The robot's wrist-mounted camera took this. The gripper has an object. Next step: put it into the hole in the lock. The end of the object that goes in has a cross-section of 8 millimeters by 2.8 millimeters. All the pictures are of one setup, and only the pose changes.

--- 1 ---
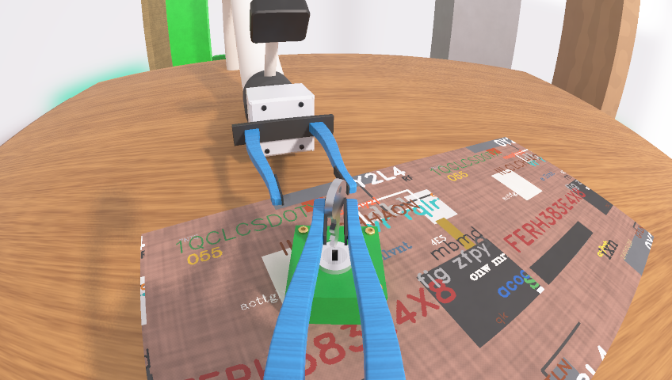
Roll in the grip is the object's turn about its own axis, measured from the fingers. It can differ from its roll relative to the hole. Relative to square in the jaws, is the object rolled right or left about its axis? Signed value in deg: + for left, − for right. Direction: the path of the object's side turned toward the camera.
21

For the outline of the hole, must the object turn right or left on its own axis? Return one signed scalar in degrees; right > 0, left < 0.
21
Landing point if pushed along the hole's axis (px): (333, 253)

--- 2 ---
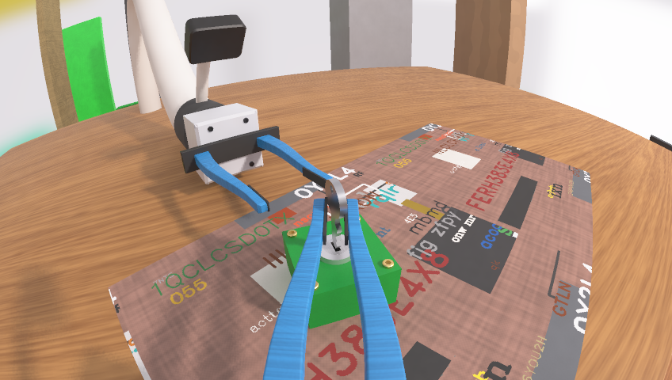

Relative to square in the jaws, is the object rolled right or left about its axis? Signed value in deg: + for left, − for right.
-22

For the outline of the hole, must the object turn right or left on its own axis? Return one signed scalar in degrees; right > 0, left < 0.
-2
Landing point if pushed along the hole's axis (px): (337, 248)

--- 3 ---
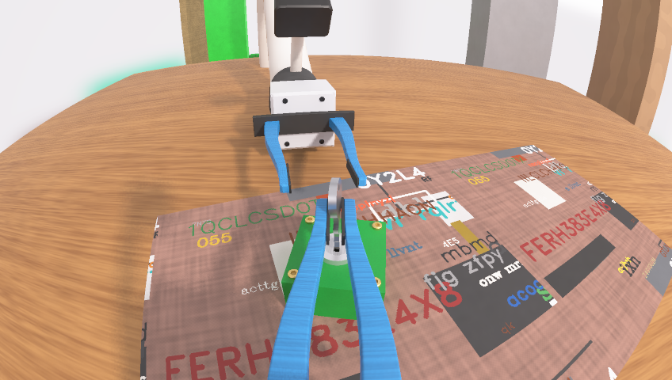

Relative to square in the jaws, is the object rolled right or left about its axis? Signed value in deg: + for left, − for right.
8

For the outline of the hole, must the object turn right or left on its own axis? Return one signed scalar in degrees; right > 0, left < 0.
1
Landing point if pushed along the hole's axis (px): (337, 249)

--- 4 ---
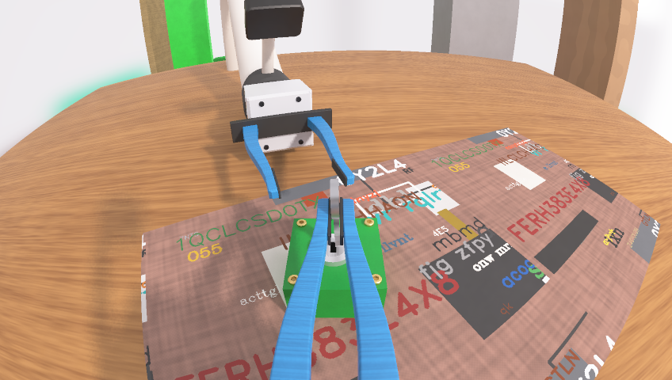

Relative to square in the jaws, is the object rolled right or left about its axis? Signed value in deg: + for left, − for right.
0

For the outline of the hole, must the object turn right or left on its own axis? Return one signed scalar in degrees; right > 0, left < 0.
0
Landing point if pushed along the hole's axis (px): (337, 247)

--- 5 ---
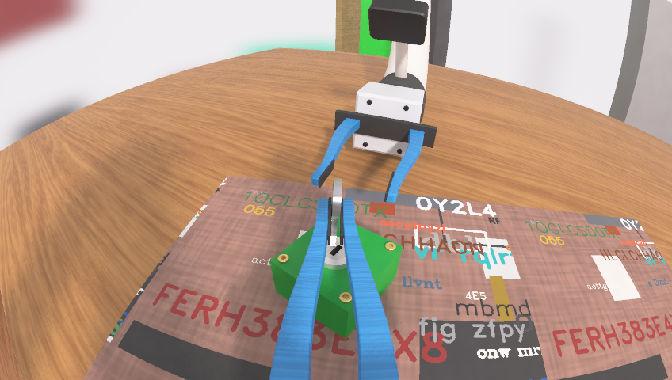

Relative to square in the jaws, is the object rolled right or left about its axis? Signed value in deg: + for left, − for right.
0

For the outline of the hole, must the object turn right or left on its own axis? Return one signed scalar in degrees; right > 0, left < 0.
-37
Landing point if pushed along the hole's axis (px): (332, 248)

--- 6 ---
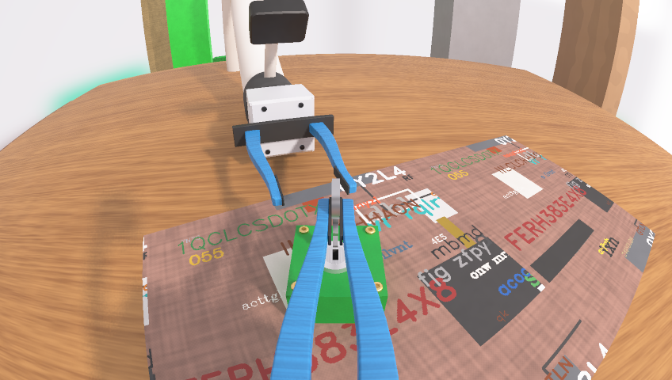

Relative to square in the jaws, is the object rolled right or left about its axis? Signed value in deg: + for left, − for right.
0

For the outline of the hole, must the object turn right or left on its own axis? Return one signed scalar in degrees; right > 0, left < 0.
0
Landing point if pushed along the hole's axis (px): (335, 254)

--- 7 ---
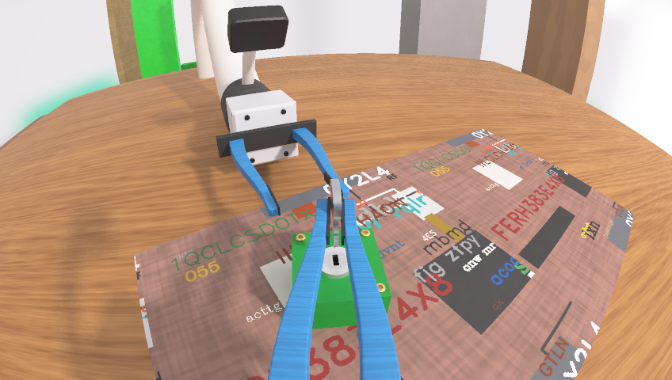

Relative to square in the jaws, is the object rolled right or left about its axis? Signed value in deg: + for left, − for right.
-6

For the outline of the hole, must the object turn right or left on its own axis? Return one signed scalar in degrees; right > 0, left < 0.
0
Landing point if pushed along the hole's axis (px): (335, 260)

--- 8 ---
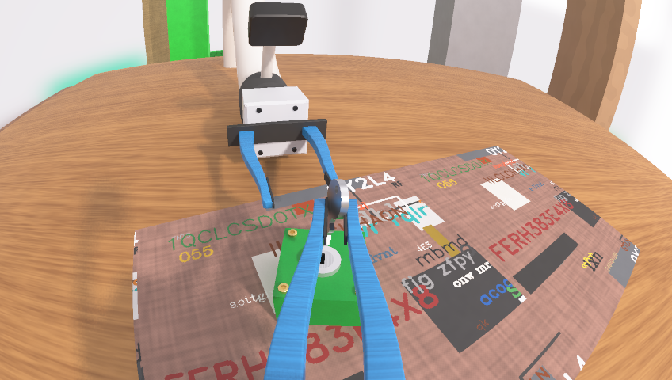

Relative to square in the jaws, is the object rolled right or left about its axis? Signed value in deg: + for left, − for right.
-17

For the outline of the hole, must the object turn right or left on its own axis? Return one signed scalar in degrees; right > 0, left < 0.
-17
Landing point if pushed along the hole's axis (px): (323, 260)
